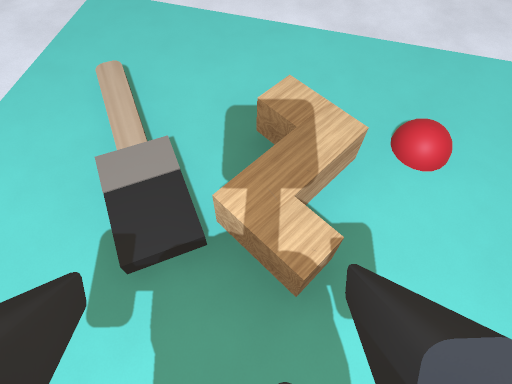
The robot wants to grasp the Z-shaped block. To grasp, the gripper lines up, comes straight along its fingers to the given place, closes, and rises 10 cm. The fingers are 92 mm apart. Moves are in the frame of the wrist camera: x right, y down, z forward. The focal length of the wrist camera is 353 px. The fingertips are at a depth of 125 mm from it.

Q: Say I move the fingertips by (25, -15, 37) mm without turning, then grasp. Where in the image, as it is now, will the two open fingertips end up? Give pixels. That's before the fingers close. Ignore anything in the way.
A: (179, 232) and (379, 227)

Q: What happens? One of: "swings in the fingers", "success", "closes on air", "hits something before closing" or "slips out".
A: slips out

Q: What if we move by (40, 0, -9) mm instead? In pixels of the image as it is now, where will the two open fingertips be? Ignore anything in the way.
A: (194, 296) and (472, 287)

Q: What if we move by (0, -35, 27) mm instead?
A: (115, 190) and (330, 185)
